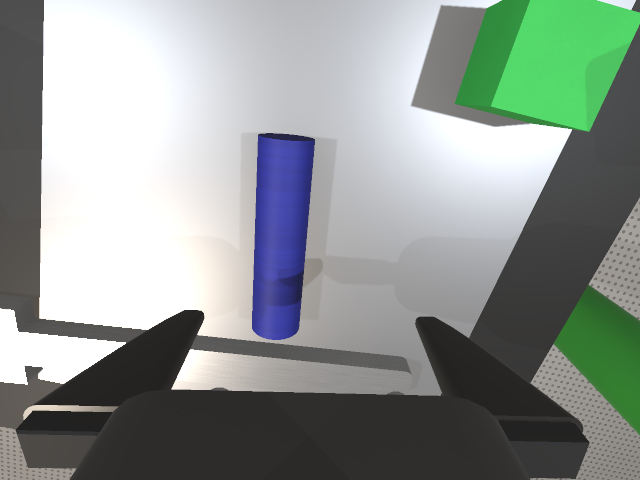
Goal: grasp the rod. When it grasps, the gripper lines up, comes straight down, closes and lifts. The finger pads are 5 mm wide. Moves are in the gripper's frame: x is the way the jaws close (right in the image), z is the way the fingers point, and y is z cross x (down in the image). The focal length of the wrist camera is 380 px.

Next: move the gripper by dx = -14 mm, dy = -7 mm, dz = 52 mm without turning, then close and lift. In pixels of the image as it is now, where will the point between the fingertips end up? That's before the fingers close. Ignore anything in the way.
(282, 241)

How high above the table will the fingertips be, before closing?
14 mm

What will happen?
It's held firmly, and lifts cleanly.
